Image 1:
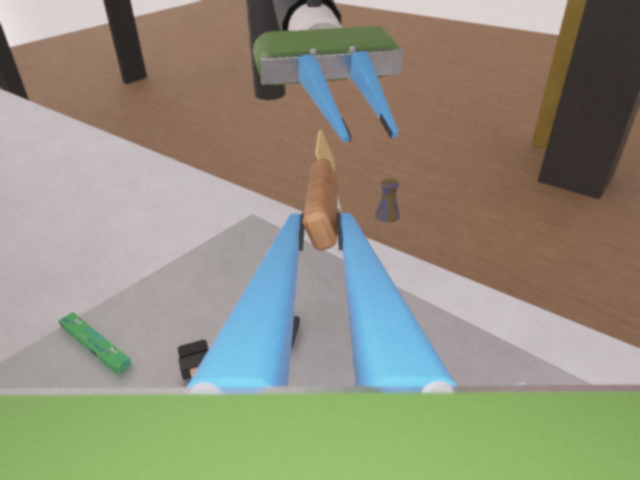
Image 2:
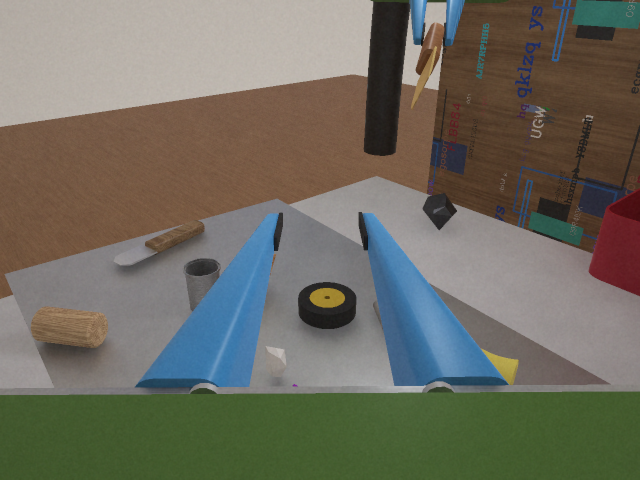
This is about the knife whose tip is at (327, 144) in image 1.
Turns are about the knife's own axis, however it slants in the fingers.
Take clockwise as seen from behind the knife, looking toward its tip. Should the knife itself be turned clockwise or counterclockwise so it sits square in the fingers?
clockwise
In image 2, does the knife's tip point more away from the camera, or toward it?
toward
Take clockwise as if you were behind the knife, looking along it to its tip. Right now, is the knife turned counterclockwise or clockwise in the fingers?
counterclockwise
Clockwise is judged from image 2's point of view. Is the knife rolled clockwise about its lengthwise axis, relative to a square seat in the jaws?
yes
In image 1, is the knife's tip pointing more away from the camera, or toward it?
away
